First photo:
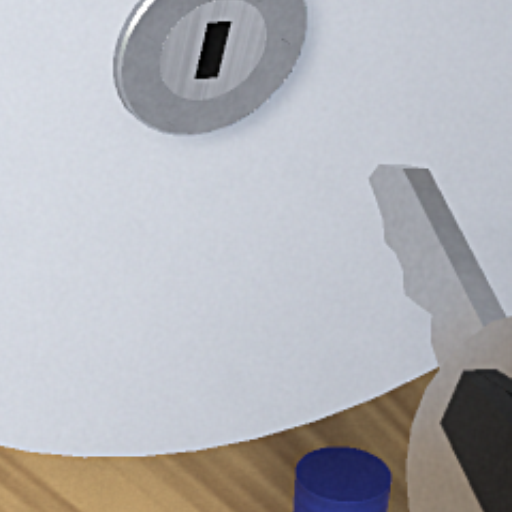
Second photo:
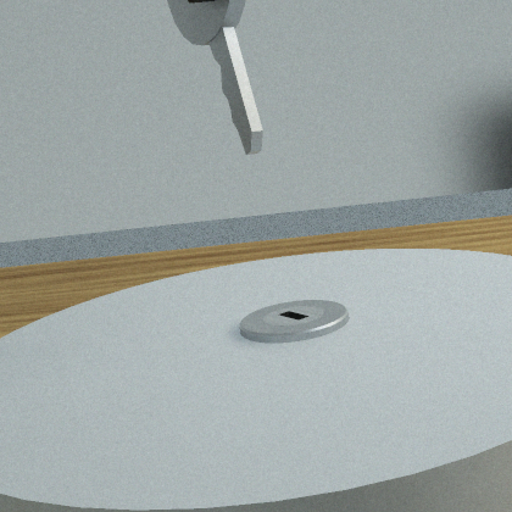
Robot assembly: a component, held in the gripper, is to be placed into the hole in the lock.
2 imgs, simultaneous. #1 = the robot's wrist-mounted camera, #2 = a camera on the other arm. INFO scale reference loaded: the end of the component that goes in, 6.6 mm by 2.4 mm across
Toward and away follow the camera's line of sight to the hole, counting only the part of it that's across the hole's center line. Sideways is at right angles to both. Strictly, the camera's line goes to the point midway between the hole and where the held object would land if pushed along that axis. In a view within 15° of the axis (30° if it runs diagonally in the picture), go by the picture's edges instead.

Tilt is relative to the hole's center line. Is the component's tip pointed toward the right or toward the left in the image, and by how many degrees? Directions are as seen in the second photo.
Toward the right, 7°
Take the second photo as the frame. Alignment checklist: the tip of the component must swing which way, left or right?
left
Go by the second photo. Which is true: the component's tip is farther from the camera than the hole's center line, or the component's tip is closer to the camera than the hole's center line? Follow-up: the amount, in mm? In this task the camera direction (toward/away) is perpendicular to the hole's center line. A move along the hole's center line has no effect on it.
1 mm closer
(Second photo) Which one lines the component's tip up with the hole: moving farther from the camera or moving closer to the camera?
farther
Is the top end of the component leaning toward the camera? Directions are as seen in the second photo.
No
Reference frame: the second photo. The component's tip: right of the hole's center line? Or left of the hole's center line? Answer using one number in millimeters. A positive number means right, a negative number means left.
-3
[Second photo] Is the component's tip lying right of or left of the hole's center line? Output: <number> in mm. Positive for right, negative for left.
-3
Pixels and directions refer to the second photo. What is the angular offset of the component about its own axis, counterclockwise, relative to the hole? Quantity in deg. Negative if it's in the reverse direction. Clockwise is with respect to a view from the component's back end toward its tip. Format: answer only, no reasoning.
-3
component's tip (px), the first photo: (385, 171)
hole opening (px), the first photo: (212, 50)
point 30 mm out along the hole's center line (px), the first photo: (341, 150)
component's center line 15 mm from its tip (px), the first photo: (443, 288)
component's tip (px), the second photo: (253, 152)
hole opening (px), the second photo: (293, 315)
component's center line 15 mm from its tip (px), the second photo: (231, 74)
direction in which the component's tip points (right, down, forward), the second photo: [0.27, 0.96, 0.05]
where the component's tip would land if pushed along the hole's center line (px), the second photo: (278, 319)
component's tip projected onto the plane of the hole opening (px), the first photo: (235, 57)
